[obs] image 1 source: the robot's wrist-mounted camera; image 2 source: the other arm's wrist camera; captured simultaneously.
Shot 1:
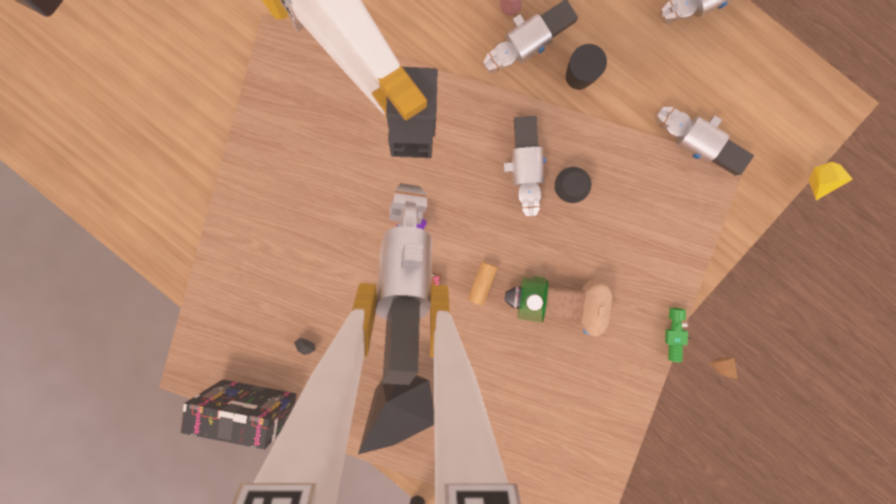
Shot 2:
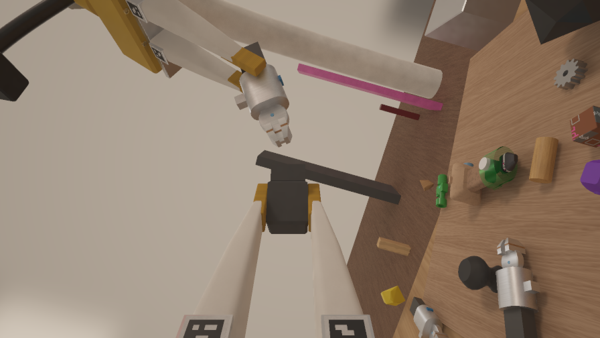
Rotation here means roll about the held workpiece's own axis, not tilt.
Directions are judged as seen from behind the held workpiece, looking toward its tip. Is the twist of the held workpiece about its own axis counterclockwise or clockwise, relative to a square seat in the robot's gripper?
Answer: Clockwise
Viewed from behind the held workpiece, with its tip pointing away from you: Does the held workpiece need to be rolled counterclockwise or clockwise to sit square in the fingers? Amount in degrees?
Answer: 10.9 degrees counterclockwise
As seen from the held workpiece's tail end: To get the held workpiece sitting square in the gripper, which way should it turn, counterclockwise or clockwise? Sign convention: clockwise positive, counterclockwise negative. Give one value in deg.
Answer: -10.9
